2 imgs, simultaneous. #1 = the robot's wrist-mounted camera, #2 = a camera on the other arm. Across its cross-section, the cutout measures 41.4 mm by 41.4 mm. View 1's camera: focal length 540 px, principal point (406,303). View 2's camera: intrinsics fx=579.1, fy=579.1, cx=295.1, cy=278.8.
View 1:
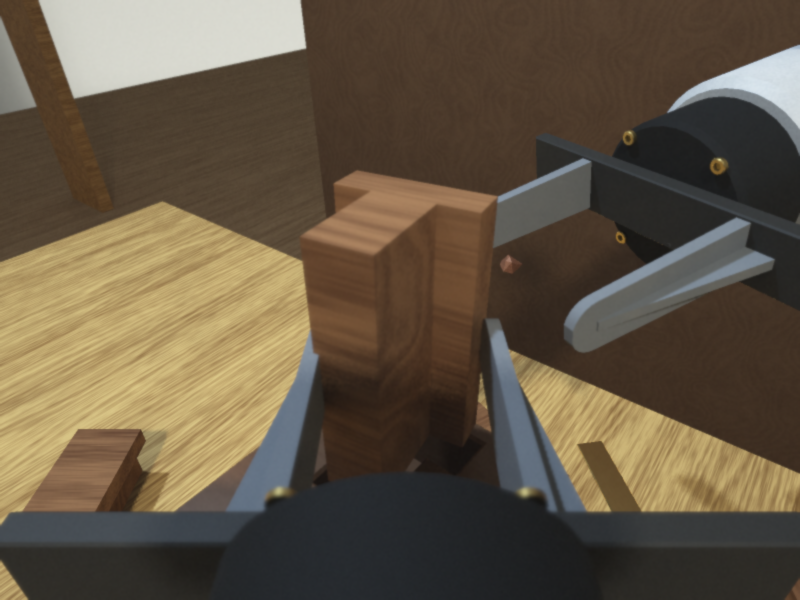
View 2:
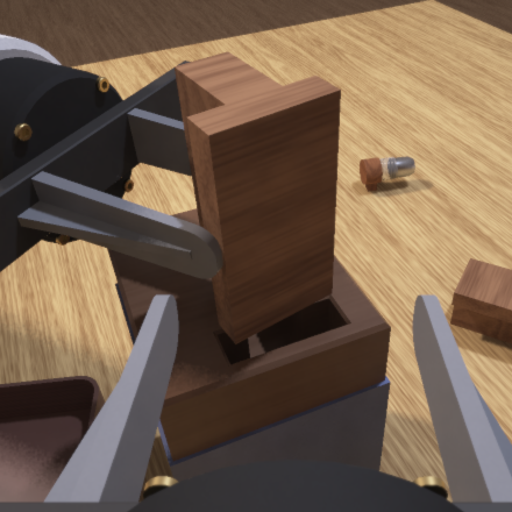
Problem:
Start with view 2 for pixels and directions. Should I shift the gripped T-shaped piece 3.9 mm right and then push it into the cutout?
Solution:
No. Swing the gripped T-shaped piece's tail end 2 degrees to the far side, pivoting on its bottom. Twist it 12 degrees clockwise, as seen from its tail end. Then make that move, and slide it straight in.
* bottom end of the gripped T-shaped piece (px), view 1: (390,443)
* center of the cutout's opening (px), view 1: (386,452)
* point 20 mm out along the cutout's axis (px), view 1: (383,404)
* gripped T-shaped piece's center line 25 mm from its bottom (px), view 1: (388,377)
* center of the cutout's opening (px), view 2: (267,302)
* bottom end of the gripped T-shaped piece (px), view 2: (254,284)
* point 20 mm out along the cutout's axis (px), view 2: (263,257)
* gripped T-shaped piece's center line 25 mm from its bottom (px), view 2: (249,227)
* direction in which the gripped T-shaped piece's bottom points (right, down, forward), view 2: [0.01, 0.73, 0.69]
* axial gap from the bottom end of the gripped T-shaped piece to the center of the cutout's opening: 7.9 mm
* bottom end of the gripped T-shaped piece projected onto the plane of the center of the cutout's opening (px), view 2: (256,301)
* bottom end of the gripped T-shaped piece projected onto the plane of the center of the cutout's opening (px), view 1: (391,462)
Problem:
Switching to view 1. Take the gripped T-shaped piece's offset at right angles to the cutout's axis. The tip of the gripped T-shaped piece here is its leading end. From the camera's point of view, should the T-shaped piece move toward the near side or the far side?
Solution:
Toward the far side.
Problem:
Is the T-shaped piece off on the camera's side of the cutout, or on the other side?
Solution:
the camera's side
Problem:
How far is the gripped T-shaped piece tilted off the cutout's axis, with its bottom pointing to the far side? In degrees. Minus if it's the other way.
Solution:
-2
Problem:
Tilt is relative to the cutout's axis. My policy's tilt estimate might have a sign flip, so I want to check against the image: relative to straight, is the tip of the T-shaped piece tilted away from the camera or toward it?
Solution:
The tip is tilted toward the camera.
